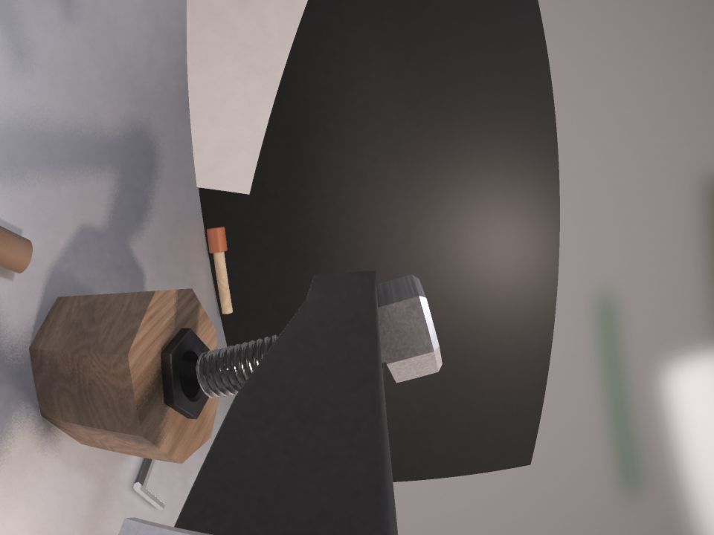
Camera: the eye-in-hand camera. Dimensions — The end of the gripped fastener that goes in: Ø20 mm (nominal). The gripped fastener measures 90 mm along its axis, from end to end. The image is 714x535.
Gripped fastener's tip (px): (209, 375)
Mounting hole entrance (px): (193, 374)
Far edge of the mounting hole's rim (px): (204, 374)
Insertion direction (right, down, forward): [-0.99, 0.08, 0.07]
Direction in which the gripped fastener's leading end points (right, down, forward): [-0.96, 0.27, 0.11]
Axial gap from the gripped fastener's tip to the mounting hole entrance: 8.8 mm
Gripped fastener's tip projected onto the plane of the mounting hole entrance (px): (190, 374)
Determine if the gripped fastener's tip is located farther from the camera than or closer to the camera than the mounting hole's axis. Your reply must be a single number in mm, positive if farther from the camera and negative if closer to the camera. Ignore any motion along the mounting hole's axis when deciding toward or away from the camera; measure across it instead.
-2.6
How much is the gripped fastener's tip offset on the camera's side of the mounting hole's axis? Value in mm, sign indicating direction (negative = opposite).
2.6
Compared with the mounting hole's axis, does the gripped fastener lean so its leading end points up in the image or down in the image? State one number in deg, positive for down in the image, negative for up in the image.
10
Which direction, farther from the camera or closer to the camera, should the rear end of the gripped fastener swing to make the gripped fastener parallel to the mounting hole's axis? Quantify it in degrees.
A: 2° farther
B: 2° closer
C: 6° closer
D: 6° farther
D
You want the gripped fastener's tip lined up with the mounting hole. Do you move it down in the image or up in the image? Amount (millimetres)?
0.2 mm up
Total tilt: 12°
